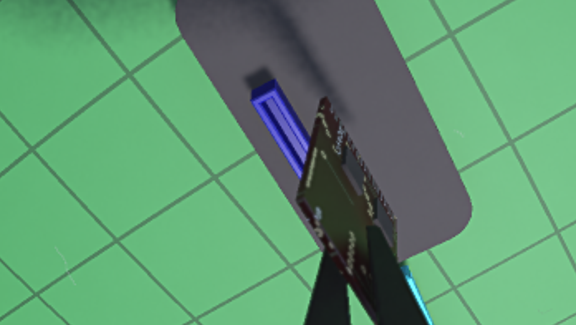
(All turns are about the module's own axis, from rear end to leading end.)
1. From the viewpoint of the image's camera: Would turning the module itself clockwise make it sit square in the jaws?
Yes

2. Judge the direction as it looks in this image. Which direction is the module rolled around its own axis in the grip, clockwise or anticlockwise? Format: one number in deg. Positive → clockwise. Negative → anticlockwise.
-23
